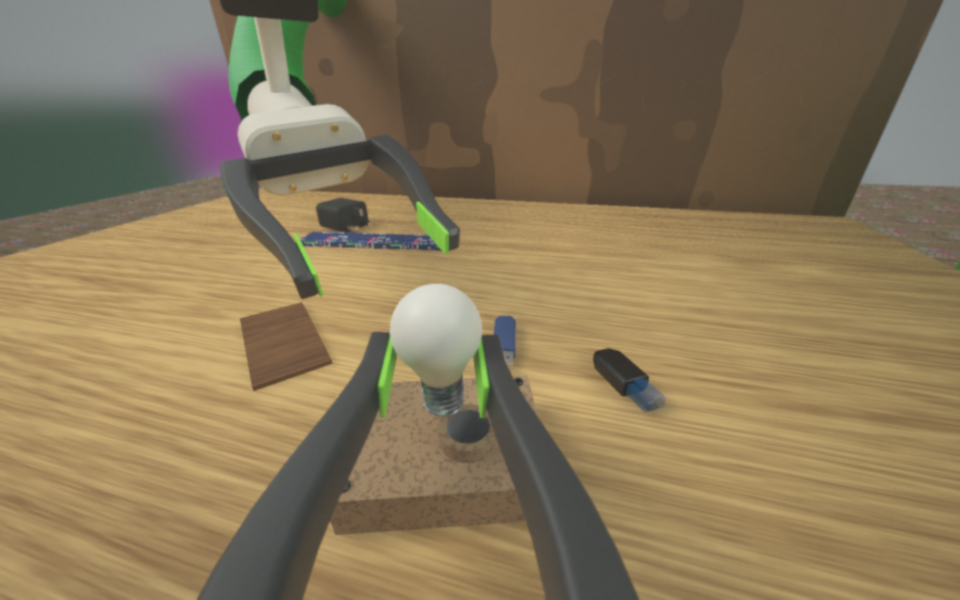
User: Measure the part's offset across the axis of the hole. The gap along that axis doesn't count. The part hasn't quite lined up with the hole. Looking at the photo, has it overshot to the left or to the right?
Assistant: It has overshot to the left.
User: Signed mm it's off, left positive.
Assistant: 9.0 mm
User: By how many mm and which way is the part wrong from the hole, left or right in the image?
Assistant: 9.0 mm left
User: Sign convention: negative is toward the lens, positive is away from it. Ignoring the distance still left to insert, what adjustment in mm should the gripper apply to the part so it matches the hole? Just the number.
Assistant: -7.3
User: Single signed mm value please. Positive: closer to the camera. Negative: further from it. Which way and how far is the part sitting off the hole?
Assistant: -7.3
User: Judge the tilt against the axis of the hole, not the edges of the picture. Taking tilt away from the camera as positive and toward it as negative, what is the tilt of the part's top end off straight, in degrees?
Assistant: -3.2°
